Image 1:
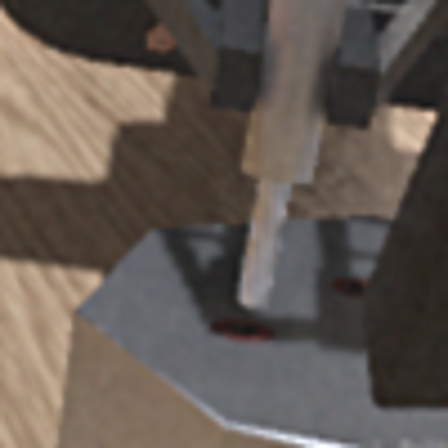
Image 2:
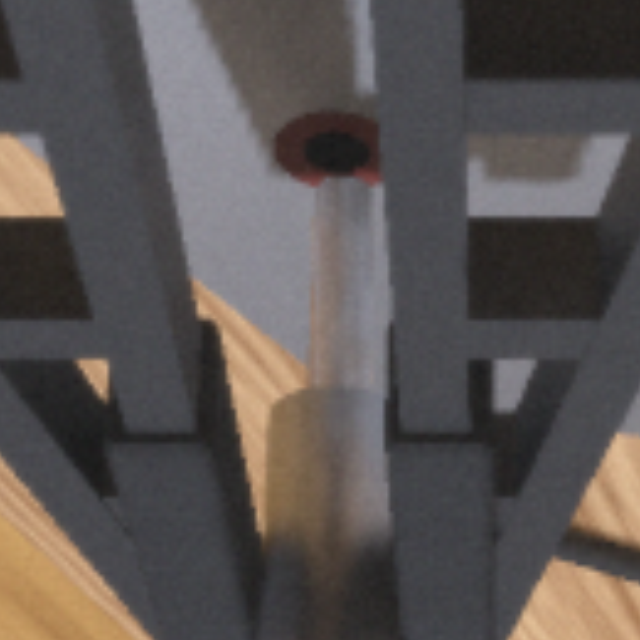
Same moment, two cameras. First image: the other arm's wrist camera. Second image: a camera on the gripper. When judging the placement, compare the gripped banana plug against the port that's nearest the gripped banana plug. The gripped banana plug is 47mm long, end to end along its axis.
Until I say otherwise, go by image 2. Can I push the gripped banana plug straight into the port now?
No. Move the gripped banana plug 0.7 mm left and 0.7 mm farther from the camera. Then push it straight in.
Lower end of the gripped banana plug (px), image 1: (252, 306)
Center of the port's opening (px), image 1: (242, 330)
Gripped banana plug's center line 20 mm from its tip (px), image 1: (279, 157)
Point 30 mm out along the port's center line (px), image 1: (276, 106)
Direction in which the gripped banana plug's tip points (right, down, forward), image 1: [-0.11, 0.91, 0.39]
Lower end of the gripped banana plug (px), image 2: (345, 187)
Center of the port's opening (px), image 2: (336, 152)
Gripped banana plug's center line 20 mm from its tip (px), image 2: (336, 449)
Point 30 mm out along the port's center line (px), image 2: (309, 548)
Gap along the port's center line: 3.3 mm
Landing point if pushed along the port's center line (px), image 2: (347, 146)
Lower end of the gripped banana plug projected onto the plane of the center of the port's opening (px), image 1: (248, 330)
